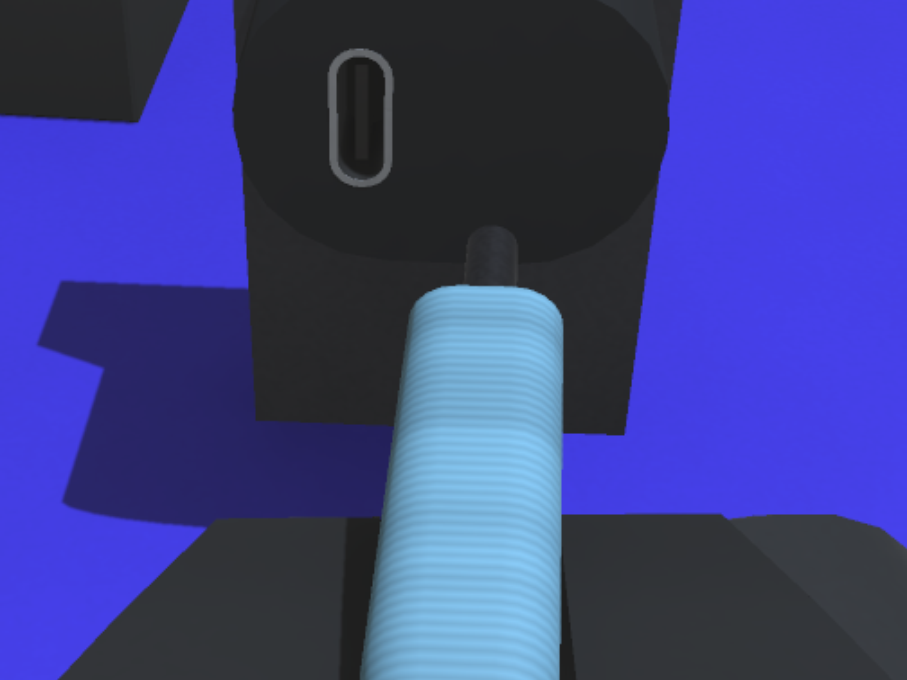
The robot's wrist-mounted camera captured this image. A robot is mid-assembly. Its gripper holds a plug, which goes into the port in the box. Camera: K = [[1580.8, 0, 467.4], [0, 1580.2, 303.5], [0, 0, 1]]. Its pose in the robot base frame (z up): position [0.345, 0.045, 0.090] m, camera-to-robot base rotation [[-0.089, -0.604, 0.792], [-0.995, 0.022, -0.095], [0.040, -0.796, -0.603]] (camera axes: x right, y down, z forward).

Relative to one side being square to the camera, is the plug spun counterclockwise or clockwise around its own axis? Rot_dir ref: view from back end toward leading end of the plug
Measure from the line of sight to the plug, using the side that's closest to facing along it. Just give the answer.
Counterclockwise
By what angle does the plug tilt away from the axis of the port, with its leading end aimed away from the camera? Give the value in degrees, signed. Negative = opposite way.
0
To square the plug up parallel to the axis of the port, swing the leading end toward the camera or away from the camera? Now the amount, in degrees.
0°
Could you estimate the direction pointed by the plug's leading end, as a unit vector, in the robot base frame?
[0.99, -0.14, 0.00]
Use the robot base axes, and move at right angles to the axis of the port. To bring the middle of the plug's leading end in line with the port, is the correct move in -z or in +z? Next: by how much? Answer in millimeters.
-z, 1.0 mm
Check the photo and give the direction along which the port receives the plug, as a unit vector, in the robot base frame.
[0.99, -0.11, 0.00]
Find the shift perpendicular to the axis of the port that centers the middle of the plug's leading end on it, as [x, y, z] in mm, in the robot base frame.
[0.8, 8.0, -1.0]
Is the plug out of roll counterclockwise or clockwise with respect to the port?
Counterclockwise
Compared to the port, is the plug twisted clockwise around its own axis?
No
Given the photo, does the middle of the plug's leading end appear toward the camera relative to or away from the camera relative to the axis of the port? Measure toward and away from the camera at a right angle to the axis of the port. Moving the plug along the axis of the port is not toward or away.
Toward
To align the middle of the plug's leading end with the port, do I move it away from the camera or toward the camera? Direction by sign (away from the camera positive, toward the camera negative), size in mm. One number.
+1.3
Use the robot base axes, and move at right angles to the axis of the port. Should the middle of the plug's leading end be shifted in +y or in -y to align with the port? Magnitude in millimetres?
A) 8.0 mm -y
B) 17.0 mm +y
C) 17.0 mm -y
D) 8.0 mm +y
D
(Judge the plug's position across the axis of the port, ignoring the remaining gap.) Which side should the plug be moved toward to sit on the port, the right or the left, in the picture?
left
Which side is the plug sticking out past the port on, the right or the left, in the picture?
right
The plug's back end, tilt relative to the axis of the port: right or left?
Left
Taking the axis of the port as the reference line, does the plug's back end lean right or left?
Left
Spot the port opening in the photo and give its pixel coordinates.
(360, 119)
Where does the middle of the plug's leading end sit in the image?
(492, 289)
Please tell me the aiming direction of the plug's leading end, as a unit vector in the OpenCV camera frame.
[0.05, -0.60, 0.80]
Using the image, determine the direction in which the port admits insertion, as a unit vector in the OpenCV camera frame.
[0.02, -0.60, 0.80]
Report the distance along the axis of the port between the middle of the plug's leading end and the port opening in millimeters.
18.1 mm
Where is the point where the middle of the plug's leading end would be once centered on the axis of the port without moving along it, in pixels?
(335, 299)
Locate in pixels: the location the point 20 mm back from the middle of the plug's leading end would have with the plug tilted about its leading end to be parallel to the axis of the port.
(490, 579)
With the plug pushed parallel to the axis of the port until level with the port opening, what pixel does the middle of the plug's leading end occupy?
(493, 110)
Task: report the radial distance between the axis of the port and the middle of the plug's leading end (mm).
8.1 mm
